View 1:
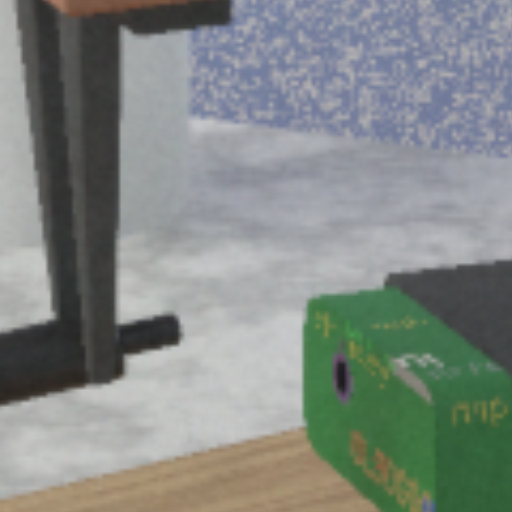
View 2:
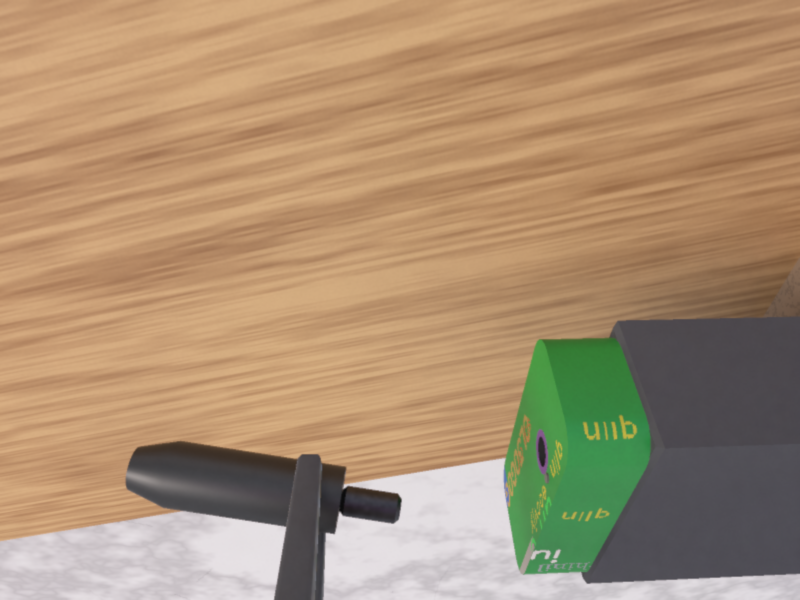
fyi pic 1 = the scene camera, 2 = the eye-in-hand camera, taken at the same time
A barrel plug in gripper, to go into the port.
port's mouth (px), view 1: [342, 377]
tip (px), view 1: [179, 327]
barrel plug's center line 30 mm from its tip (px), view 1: [5, 368]
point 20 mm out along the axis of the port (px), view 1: [231, 390]
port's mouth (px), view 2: [541, 451]
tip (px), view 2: [400, 509]
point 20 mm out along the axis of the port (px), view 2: [442, 454]
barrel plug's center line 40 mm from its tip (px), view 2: [183, 475]
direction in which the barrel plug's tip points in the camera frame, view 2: [0.99, 0.16, 0.03]
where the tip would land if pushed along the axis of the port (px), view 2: [555, 503]
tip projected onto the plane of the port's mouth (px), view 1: [340, 308]

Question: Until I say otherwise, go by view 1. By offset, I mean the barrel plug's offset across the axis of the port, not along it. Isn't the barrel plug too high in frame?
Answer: Yes

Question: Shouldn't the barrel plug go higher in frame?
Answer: No

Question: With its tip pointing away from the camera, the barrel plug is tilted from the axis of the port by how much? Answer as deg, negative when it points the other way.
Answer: -9

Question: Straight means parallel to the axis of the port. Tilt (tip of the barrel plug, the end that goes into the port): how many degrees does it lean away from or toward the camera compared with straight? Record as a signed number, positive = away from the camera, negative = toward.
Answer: -9°

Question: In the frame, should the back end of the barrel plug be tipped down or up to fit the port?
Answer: up

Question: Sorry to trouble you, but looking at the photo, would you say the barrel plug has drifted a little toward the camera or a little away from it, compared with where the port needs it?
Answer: toward
